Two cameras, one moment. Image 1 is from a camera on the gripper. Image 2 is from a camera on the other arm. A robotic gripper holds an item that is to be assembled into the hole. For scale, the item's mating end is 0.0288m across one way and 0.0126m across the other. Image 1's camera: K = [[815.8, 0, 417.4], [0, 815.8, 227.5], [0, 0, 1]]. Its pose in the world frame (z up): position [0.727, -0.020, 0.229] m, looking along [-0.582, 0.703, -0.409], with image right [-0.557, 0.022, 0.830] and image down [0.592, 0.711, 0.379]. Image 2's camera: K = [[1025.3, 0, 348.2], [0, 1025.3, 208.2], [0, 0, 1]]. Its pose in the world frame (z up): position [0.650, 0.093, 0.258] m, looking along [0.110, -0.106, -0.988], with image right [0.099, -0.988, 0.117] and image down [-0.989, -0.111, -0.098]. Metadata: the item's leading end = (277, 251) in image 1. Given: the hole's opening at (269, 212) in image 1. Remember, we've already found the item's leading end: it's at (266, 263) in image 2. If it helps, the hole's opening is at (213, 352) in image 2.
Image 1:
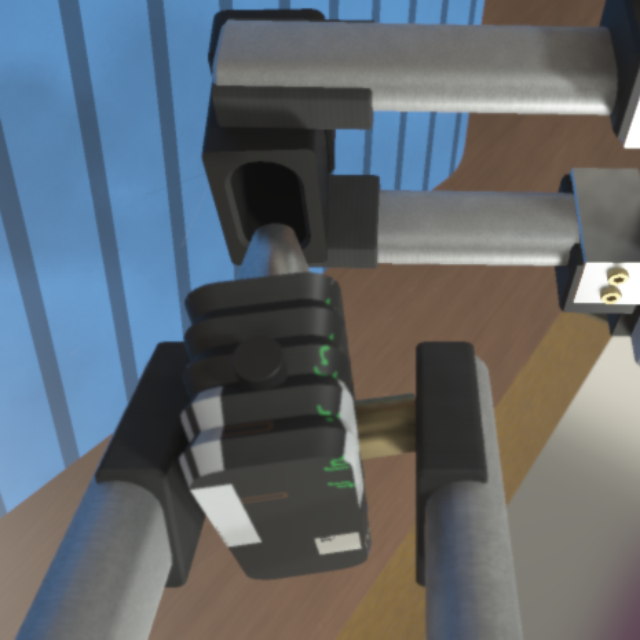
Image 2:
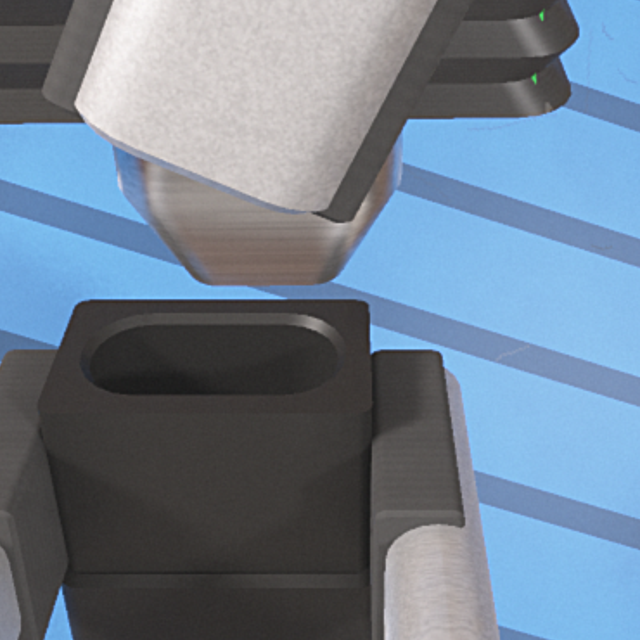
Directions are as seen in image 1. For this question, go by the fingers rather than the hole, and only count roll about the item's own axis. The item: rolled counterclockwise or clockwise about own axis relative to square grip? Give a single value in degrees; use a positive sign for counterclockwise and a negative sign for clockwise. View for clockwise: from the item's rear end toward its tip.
0
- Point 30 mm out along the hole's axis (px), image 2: (194, 125)
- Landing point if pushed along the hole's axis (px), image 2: (271, 369)

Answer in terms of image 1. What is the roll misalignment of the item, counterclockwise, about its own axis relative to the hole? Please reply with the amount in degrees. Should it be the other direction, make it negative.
1

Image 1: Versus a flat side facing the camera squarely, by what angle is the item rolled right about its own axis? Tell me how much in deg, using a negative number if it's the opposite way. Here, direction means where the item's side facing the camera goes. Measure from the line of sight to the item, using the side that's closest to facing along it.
-6
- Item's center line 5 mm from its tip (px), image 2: (264, 226)
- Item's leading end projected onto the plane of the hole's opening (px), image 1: (281, 189)
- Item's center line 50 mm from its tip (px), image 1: (292, 521)

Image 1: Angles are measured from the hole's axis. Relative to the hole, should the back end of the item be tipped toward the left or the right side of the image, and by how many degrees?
Toward the left side, 5 degrees

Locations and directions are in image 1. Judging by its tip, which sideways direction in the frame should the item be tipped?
Right

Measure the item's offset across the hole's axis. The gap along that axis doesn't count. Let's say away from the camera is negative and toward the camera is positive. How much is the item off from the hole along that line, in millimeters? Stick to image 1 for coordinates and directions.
+7.5 mm

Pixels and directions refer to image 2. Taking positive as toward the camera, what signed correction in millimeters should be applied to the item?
-4.1 mm
